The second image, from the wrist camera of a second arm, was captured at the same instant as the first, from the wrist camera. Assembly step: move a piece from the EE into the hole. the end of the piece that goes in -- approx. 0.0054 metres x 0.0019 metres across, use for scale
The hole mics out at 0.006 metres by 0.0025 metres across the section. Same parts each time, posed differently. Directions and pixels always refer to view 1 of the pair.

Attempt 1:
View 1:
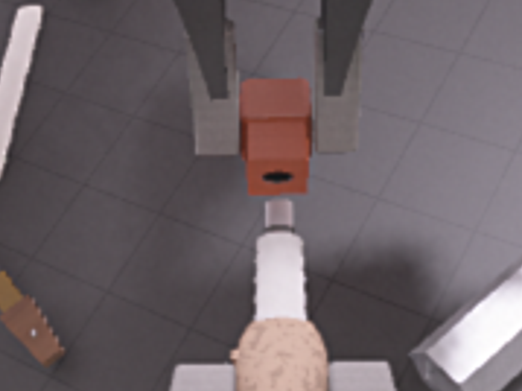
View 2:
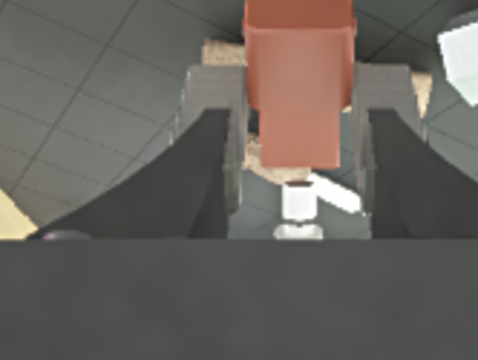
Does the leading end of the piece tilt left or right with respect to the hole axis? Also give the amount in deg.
Right, 1°
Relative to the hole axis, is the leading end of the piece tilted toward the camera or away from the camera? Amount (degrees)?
Away, 2°
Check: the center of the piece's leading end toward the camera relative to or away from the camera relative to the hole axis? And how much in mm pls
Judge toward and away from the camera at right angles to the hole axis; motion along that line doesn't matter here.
0.0 mm
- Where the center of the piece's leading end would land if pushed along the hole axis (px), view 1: [277, 177]
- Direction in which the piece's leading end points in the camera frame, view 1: [0.00, -0.73, 0.69]
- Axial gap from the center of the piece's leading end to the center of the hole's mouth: 8.1 mm

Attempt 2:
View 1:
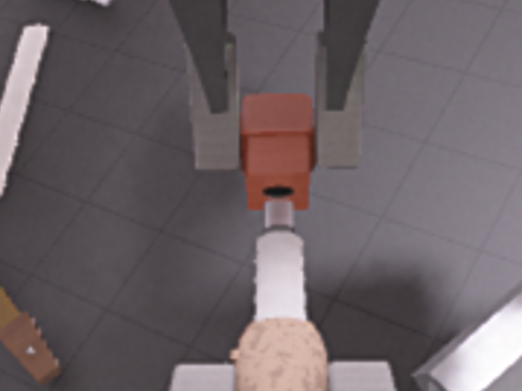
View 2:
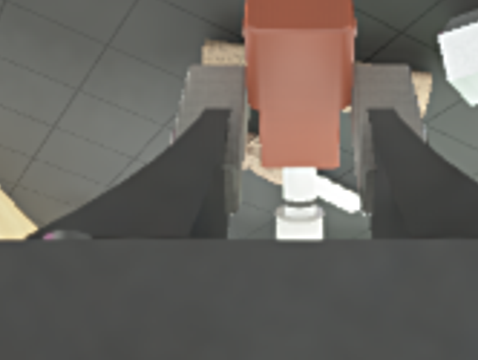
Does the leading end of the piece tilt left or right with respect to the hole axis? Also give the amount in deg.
0°
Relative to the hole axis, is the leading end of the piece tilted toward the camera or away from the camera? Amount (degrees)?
0°
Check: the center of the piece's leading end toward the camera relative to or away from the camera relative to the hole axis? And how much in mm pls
0.0 mm
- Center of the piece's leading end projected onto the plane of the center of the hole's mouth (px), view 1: [278, 191]
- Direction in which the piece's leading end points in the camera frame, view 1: [0.00, -0.73, 0.69]
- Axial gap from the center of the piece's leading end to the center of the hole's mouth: 3.7 mm

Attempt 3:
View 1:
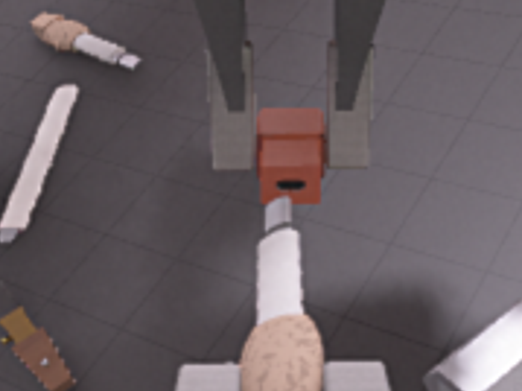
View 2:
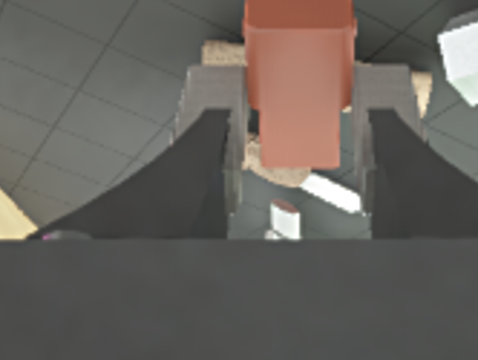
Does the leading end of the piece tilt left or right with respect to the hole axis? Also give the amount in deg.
Left, 1°
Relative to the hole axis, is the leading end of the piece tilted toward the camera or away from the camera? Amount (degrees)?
Toward, 9°
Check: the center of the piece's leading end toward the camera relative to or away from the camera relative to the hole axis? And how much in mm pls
Toward, 1.9 mm
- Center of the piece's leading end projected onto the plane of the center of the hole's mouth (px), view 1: [278, 176]
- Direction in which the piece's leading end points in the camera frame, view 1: [0.00, -0.73, 0.69]
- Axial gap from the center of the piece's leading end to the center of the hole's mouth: 11.4 mm

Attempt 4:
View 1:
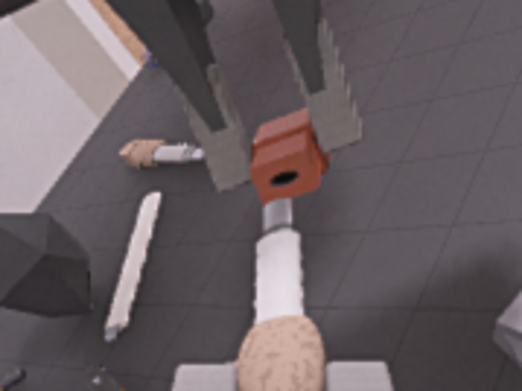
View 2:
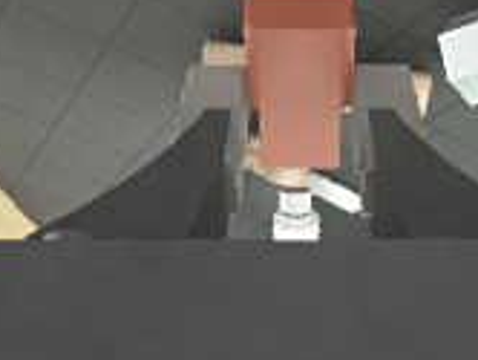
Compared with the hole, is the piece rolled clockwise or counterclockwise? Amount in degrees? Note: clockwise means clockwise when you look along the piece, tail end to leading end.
0°
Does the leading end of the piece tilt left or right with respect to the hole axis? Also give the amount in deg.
Left, 10°
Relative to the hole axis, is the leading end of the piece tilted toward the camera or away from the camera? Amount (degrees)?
Toward, 14°
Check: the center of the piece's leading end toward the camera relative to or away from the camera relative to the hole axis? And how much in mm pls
Away, 1.1 mm
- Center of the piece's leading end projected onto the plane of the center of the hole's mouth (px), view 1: [283, 184]
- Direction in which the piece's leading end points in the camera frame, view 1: [0.00, -0.73, 0.69]
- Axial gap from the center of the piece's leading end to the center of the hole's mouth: 10.7 mm

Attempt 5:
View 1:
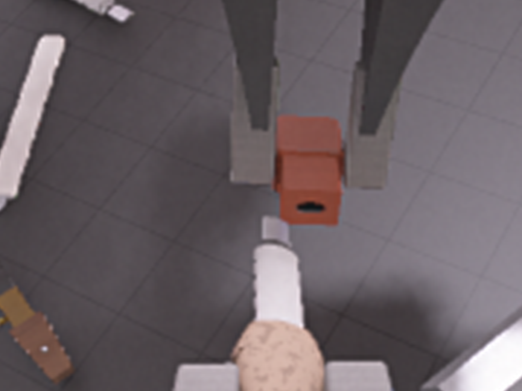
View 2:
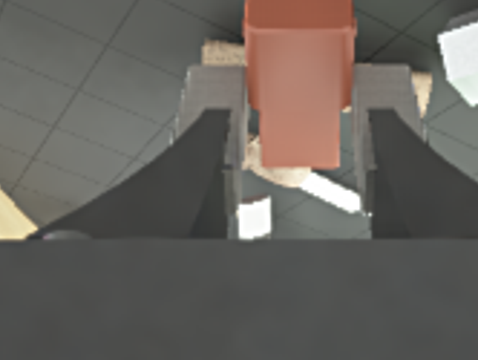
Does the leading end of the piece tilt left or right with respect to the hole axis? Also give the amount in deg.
Left, 1°
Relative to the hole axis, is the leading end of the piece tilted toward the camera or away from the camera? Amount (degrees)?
Away, 4°
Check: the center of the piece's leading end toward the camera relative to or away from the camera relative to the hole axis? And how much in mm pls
Toward, 3.5 mm
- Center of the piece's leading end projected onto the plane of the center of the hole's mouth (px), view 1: [274, 195]
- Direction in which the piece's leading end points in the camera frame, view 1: [-0.02, -0.66, 0.75]
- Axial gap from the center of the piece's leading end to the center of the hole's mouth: 9.0 mm
